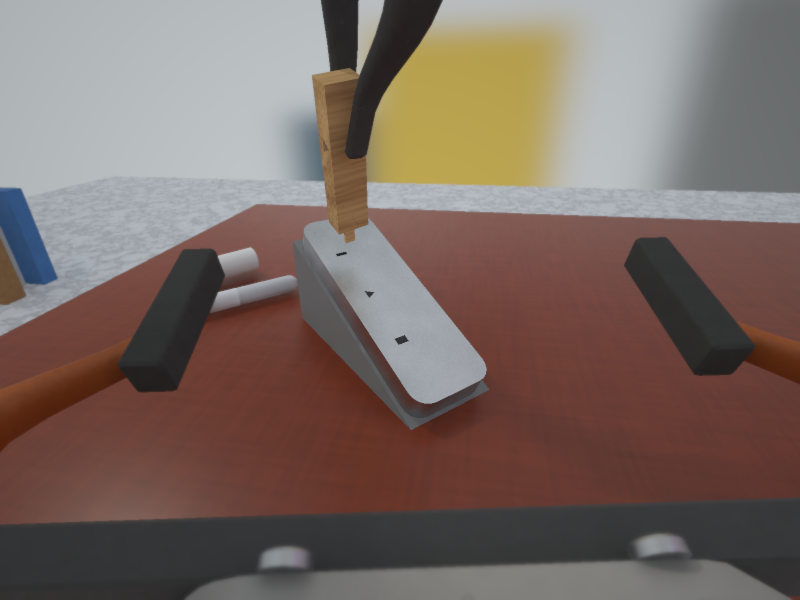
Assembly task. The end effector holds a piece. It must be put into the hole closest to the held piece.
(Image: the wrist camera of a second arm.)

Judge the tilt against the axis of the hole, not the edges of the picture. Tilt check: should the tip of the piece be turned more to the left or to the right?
left

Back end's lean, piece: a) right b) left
b

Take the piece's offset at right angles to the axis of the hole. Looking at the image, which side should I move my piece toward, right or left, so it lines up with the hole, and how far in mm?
Left, 2.9 mm

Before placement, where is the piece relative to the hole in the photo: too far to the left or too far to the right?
It's too far to the right.

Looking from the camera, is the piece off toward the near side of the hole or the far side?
Near side

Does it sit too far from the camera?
No.

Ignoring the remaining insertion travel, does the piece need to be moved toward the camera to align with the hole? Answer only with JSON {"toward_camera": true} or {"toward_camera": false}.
{"toward_camera": false}
